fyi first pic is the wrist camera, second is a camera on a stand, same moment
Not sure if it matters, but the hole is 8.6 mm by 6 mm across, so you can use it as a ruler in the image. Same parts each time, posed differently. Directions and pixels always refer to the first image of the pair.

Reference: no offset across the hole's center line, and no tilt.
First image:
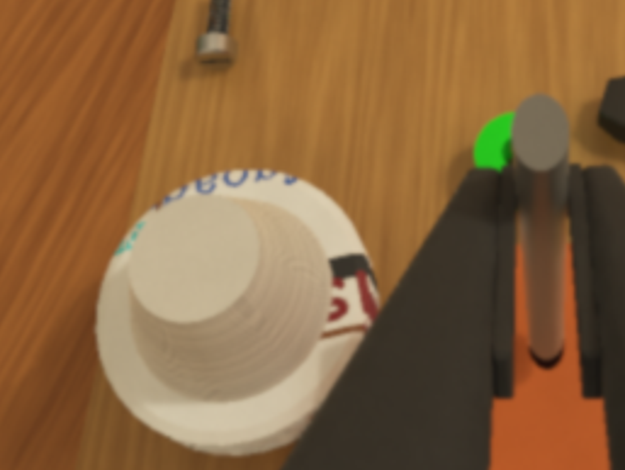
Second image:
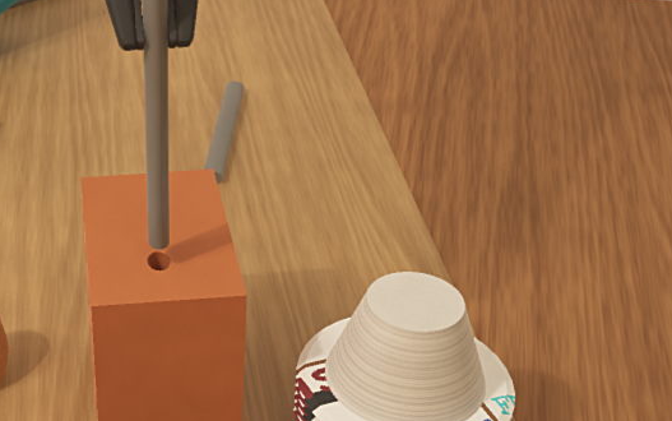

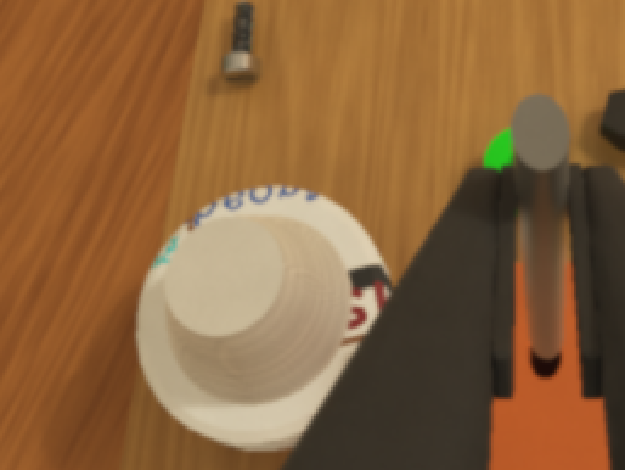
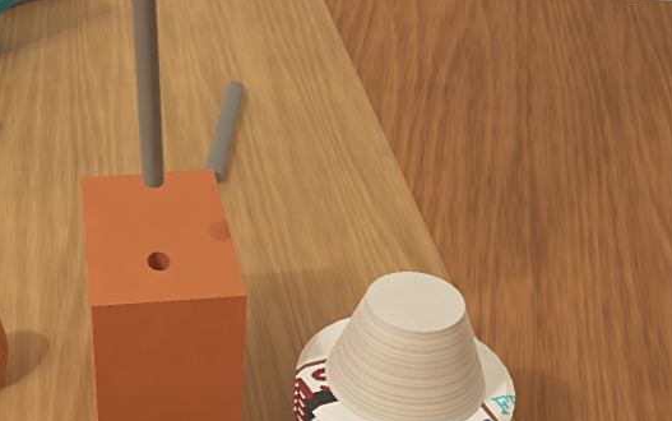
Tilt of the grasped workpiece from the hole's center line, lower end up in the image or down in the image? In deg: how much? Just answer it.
2 degrees down
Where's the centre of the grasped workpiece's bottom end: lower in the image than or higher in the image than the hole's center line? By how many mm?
2 mm lower
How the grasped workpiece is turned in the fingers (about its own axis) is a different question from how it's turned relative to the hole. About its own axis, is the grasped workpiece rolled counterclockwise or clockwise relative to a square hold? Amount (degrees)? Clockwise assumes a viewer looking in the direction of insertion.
5 degrees counterclockwise
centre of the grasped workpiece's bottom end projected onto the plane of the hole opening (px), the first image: (550, 363)
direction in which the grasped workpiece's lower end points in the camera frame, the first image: [0.09, 0.49, 0.86]

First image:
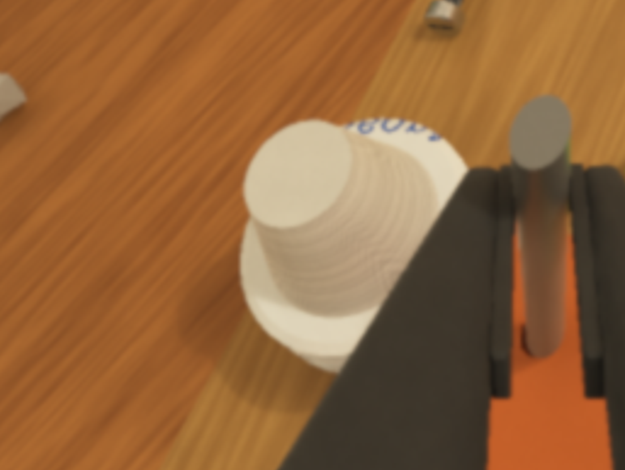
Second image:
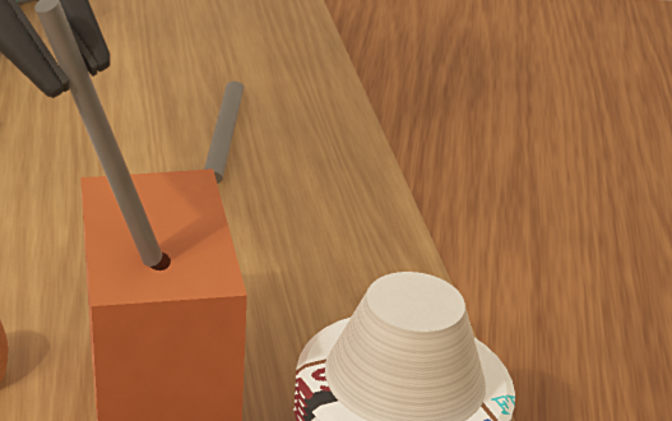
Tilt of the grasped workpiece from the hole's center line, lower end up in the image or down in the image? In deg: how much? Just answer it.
7 degrees up
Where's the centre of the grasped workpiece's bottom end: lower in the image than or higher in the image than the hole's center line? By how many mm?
1 mm lower
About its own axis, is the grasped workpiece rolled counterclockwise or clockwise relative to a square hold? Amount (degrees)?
22 degrees clockwise
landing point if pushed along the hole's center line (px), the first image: (548, 335)
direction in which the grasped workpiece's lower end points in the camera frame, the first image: [0.09, 0.49, 0.86]

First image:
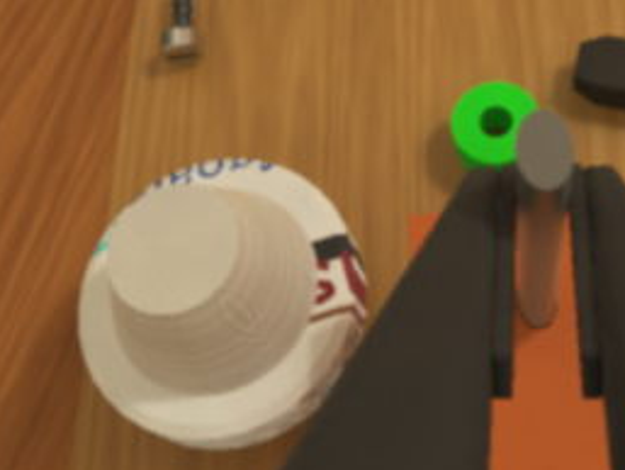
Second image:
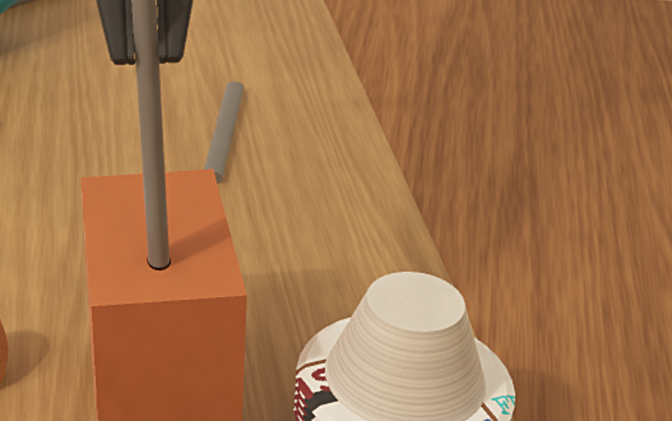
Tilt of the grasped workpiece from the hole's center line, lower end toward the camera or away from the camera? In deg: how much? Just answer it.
5 degrees away
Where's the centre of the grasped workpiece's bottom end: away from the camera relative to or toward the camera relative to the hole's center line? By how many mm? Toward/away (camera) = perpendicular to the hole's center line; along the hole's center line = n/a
0 mm
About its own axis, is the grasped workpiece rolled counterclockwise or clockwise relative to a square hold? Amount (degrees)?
5 degrees counterclockwise
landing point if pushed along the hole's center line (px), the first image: (537, 302)
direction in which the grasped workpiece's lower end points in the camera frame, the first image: [0.07, 0.42, 0.91]

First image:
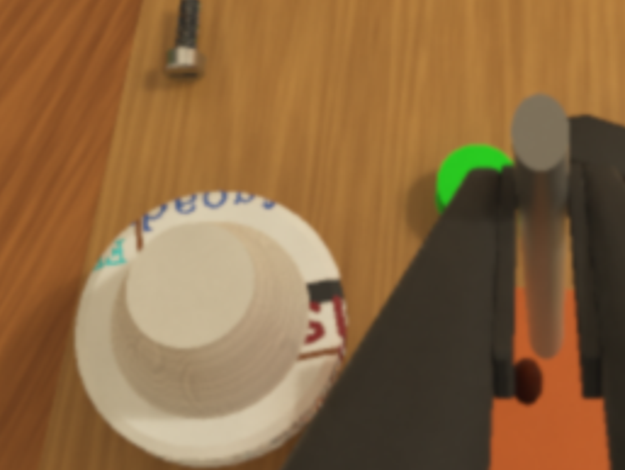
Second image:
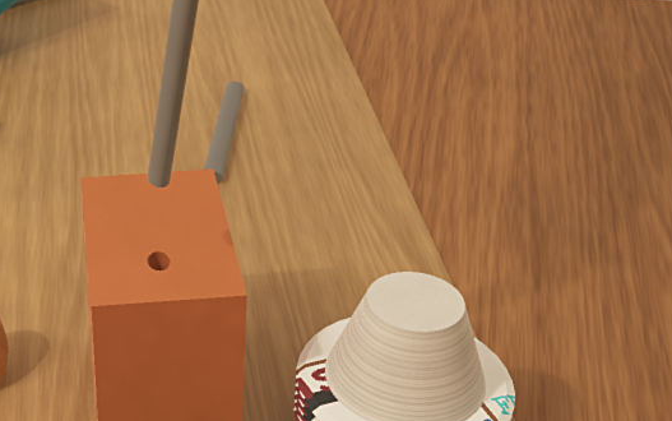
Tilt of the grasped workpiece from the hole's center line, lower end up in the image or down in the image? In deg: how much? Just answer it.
2 degrees down
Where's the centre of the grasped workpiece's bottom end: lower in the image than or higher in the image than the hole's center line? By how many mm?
2 mm higher
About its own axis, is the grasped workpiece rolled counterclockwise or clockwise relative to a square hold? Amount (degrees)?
0 degrees
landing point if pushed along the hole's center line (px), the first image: (526, 367)
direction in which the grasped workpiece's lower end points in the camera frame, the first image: [0.09, 0.49, 0.86]

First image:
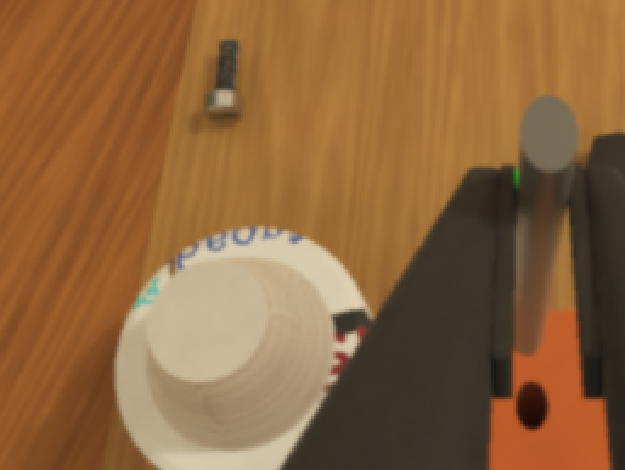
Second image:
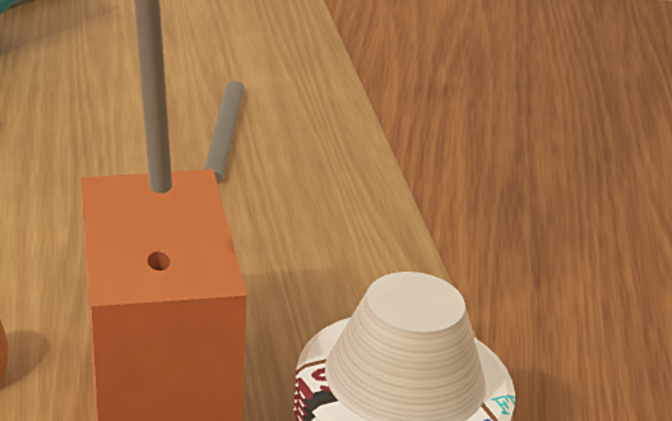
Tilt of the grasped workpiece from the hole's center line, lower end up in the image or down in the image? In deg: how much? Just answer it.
0 degrees
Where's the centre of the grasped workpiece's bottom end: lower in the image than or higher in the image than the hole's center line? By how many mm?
7 mm higher
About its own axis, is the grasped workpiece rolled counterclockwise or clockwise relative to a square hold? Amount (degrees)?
0 degrees
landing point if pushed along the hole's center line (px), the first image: (530, 369)
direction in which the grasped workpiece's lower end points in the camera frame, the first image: [0.04, 0.49, 0.87]
